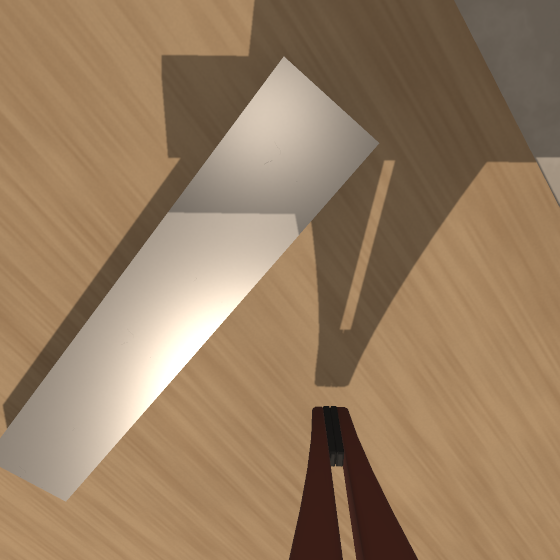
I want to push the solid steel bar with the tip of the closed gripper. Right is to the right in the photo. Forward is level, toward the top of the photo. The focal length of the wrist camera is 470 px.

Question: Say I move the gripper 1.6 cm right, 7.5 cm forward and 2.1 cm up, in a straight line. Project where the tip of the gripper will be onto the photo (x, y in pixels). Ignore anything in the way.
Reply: [421, 207]

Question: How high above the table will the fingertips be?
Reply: 2.9 cm

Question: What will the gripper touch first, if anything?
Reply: Nothing

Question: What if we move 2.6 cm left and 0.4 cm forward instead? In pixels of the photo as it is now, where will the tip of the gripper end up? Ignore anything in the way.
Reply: [252, 403]
